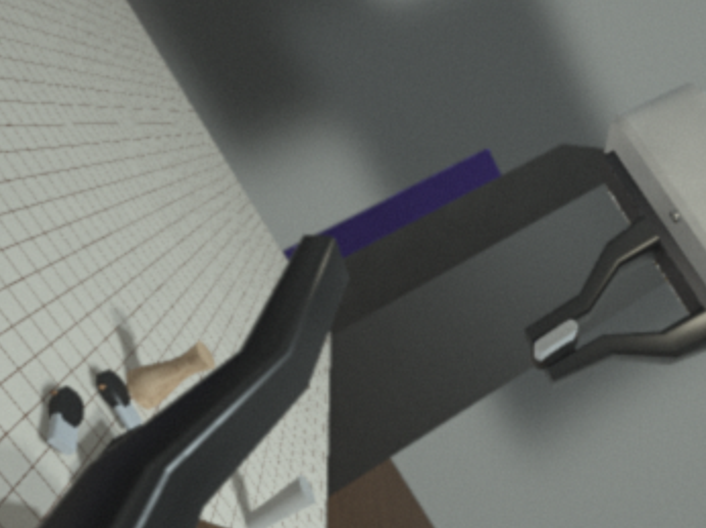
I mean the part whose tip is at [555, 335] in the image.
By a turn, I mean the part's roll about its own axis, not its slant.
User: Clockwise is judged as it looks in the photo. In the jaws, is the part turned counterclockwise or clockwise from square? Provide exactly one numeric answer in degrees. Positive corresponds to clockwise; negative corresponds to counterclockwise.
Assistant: -4
